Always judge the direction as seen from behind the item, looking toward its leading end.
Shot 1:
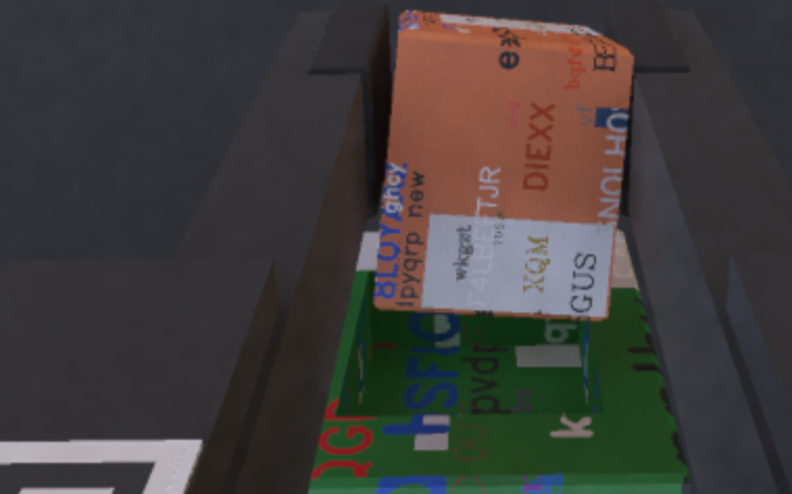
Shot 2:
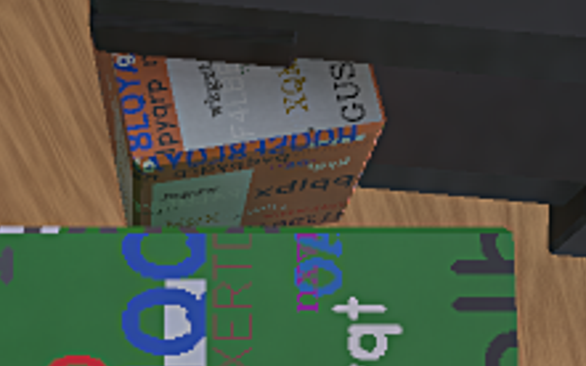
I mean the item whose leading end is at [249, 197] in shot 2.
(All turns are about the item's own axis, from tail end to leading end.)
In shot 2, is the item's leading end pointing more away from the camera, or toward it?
toward
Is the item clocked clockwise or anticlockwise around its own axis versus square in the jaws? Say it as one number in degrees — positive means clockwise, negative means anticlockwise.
-5
